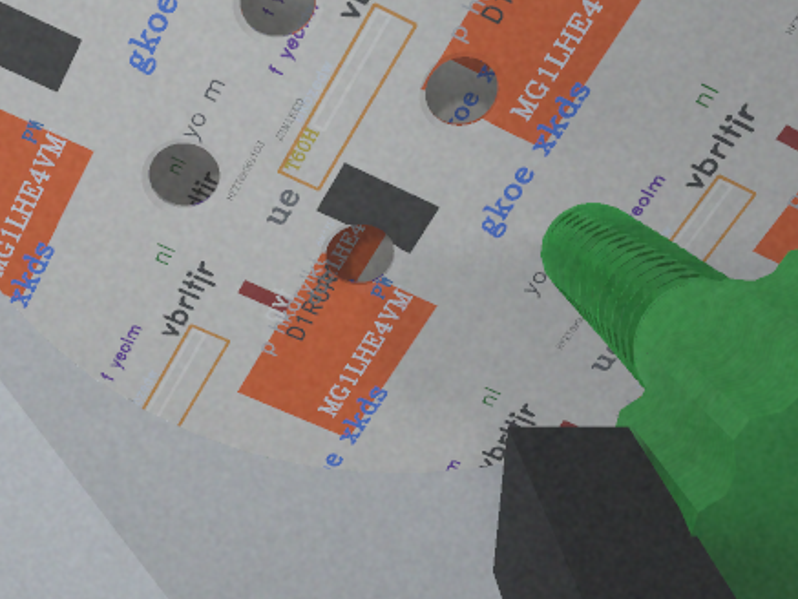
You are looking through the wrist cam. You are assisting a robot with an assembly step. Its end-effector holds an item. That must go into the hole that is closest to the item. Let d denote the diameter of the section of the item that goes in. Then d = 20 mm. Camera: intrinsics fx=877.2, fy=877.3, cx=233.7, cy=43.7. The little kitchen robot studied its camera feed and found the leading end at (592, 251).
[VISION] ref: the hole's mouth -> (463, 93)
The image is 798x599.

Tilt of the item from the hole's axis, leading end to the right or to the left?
Right
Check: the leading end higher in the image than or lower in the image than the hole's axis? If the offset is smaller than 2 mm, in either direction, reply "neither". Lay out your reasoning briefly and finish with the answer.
Leading end at (592, 251), hole at (463, 93)
Gap along the axis ≈ 80.7 mm
Pushed straight in, it lands at (480, 98)
Its miss has a component of 4.9 px toward the bottom of the picture
Scale that way ≈ 3.35 px/mm
Offset = 4.9 / 3.35 = 1.5 mm
So: neither
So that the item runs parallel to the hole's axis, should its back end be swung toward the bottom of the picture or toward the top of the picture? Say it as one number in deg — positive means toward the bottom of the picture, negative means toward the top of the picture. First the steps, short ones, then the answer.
Leading end at (592, 251)
50 mm back along its center line: (705, 348)
If it were straight, that would be at (732, 443)
The difference has a component of 85.3 px toward the top of the picture
At about 6.17 px/mm, that's 85.3 / 6.17 = 13.8 mm
Its back end leans asin(13.8 / 50) = 16° that way, so its leading end points toward the bottom of the picture
So: +16
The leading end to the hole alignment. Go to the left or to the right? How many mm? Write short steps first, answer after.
Leading end at (592, 251), hole at (463, 93)
Gap along the axis ≈ 80.7 mm
Pushed straight in, it lands at (480, 98)
Its miss has a component of 17.6 px to the right
Scale that way ≈ 3.57 px/mm
Offset = 17.6 / 3.57 = 4.9 mm
So: Left, 4.9 mm
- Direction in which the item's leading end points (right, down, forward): [0.10, -0.03, 0.99]
